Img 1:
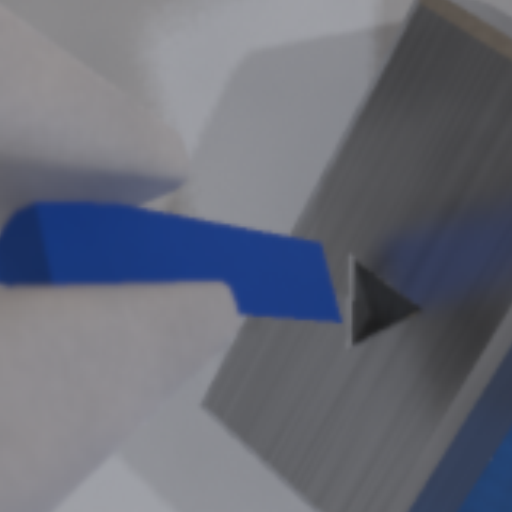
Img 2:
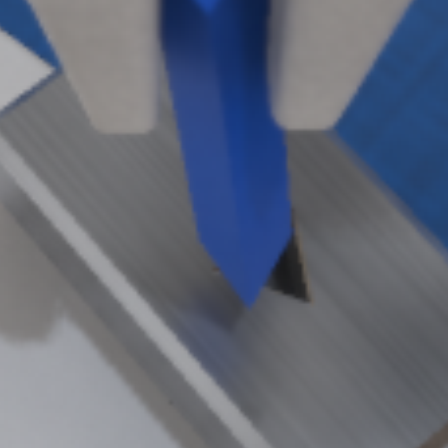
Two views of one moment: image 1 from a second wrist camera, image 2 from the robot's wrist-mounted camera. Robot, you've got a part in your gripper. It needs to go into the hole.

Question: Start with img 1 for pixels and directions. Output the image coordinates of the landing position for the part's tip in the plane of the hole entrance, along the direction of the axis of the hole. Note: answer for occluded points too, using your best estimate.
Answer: (345, 286)
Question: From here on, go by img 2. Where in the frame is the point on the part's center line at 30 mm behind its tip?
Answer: (221, 70)
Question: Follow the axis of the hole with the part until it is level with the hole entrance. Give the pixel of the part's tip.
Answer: (244, 286)
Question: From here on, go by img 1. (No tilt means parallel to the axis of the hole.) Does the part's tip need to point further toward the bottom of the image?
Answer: No
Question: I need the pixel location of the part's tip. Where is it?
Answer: (311, 290)
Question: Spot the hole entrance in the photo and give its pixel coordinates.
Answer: (372, 305)
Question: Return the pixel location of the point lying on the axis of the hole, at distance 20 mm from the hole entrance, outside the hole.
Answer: (260, 320)
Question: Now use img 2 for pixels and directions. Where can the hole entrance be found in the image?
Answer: (273, 261)
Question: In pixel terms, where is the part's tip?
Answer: (246, 261)
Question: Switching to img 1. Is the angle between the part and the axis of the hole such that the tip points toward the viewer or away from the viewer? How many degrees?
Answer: away, 5°
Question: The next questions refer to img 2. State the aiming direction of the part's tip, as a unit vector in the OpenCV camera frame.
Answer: [0.15, 0.43, 0.89]
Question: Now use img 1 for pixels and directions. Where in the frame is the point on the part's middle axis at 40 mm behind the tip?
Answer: (48, 257)
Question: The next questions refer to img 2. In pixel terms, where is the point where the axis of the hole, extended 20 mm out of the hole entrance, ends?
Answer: (285, 173)
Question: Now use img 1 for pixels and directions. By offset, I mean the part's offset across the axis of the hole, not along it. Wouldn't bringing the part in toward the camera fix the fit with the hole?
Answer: Yes
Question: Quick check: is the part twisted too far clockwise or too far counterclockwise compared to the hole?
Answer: clockwise
